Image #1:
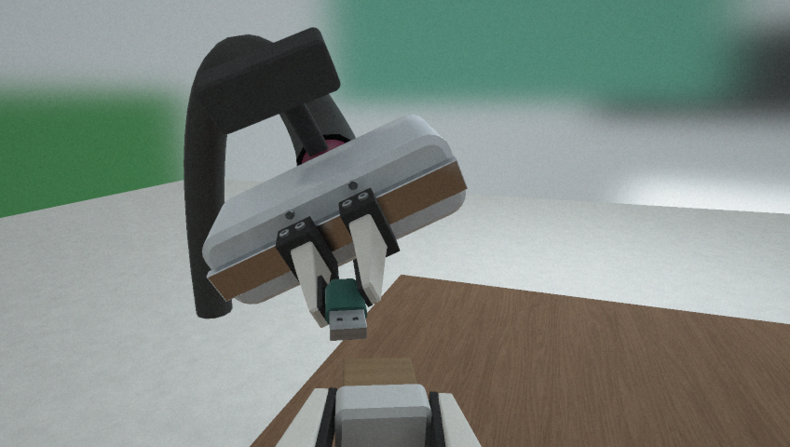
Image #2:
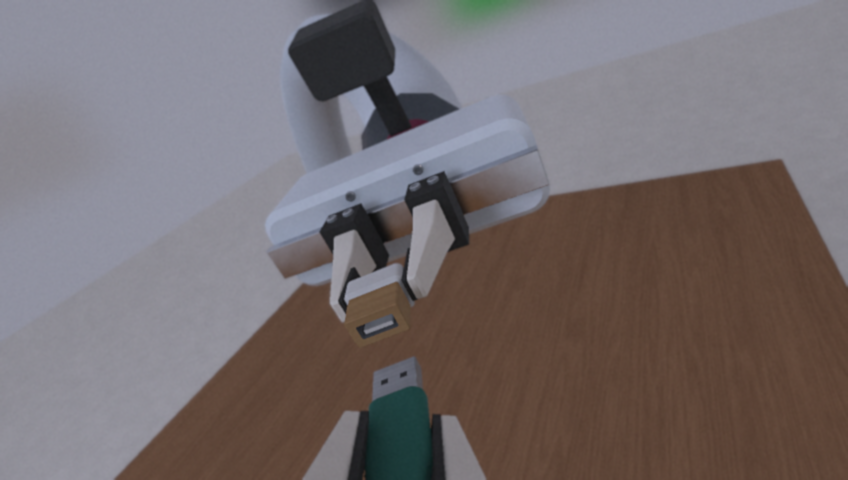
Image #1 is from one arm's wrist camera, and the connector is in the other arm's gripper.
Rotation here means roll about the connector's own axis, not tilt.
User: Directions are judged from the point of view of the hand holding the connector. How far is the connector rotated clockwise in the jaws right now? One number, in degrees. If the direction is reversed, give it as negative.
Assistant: -26
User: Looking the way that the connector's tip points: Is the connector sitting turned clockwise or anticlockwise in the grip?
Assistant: anticlockwise
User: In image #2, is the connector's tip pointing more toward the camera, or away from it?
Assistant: away
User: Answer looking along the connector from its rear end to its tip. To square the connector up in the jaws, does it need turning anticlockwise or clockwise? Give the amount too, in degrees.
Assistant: 26° clockwise
